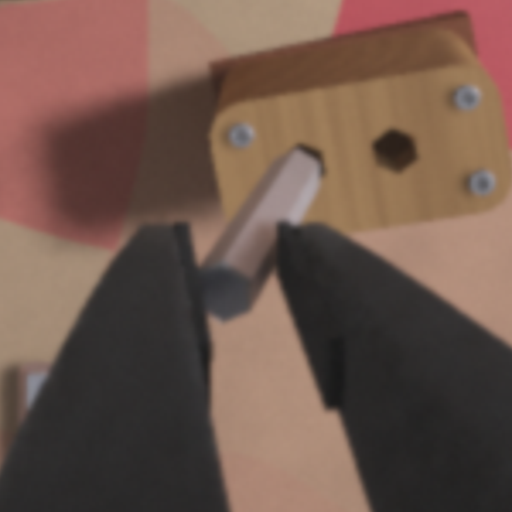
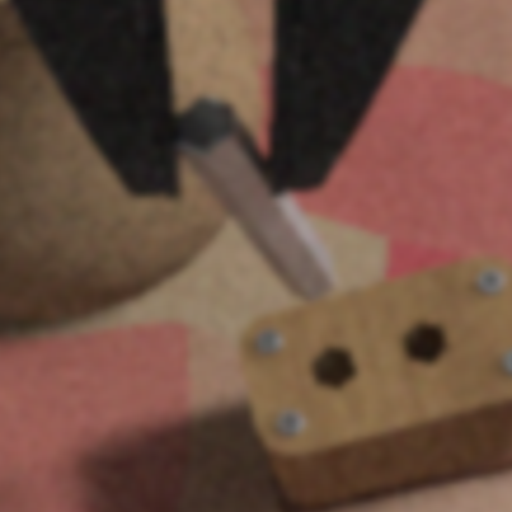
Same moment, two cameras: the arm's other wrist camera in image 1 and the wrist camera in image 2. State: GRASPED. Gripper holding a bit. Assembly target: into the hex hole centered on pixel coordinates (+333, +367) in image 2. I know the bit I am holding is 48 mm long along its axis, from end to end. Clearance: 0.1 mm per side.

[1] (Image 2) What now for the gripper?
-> Tilt the bit's rear end 11° right, pivoting on its tip. Roll it 11° counterclockwise, as seen from its rear end. Move the bit 0.6 mm right and 5.7 mm toward the camera. Then slide it straight in.
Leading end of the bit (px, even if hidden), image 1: (296, 172)
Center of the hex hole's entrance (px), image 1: (303, 165)
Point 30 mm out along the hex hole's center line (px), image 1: (305, 221)
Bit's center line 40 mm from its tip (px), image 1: (237, 268)
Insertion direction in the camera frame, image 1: [0.12, -0.14, 0.98]
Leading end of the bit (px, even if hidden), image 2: (313, 279)
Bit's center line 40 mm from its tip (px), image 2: (225, 156)
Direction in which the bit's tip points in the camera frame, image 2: [0.33, 0.23, 0.92]
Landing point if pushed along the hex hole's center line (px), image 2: (324, 337)
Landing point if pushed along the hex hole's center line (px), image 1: (296, 133)

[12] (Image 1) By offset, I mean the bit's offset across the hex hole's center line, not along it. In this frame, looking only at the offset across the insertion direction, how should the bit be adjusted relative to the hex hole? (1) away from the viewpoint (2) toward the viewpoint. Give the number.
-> 1

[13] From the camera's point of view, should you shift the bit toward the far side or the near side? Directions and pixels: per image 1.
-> The far side
